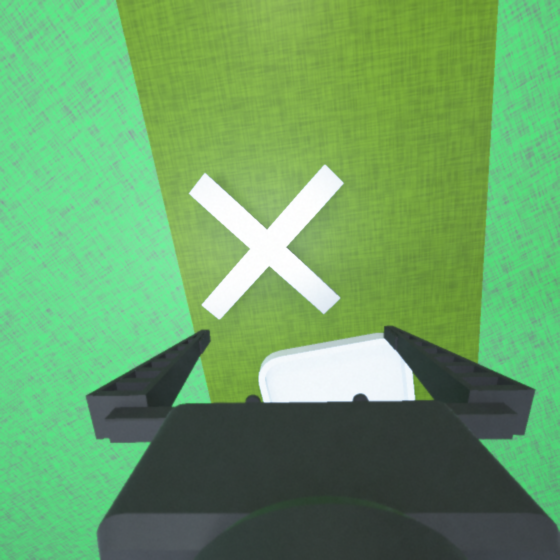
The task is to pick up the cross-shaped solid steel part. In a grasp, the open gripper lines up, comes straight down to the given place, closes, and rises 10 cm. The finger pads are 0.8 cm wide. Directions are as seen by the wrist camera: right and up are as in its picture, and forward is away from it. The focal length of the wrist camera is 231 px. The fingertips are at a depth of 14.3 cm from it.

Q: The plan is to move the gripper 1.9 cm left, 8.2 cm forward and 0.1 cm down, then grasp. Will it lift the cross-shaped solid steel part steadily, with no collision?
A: No

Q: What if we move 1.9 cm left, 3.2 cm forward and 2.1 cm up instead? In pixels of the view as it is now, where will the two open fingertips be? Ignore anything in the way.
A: (197, 297) and (338, 293)

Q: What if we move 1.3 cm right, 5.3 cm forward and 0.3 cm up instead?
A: (244, 316) and (370, 314)

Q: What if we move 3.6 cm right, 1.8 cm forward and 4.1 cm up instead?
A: (269, 271) and (423, 266)

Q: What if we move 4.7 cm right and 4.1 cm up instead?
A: (285, 269) and (460, 264)
